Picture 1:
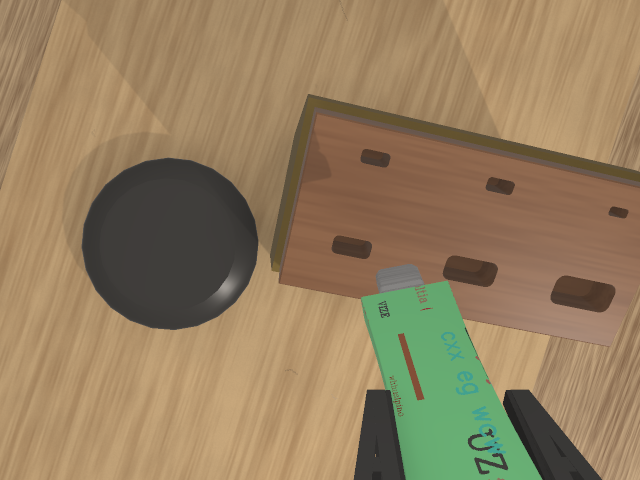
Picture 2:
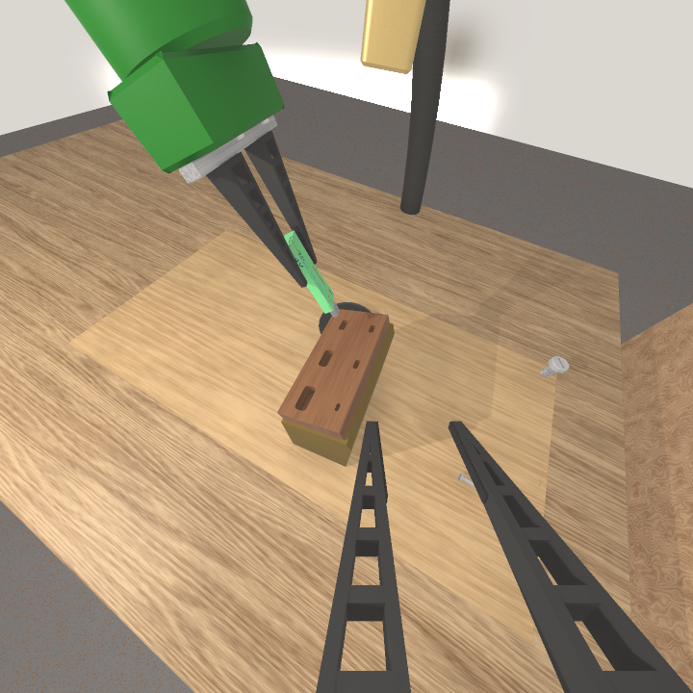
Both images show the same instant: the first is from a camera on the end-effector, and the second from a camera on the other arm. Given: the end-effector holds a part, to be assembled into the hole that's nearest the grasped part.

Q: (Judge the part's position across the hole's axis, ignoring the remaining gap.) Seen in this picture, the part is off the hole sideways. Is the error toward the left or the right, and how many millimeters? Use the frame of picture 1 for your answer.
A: Toward the right, 11 mm
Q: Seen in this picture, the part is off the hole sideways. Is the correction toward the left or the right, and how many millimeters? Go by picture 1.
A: Toward the left, 11 mm
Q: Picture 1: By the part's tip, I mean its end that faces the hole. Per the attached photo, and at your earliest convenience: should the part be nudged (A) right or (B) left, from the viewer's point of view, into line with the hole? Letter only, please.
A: B
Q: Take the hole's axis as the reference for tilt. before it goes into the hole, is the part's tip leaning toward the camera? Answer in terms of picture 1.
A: yes
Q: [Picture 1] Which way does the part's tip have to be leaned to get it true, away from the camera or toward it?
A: Away
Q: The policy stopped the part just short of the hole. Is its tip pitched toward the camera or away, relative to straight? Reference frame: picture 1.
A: Its tip is pitched toward the camera.
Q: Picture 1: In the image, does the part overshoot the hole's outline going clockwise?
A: No.
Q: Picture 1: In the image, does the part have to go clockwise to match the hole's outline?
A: Yes.
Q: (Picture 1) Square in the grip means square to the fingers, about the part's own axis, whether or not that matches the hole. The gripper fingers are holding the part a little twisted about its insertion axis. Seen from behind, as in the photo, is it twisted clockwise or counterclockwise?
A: Counterclockwise
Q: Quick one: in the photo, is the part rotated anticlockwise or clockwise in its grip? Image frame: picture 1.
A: It's rotated anticlockwise in its grip.
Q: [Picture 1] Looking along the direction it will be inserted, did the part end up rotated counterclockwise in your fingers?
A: Yes
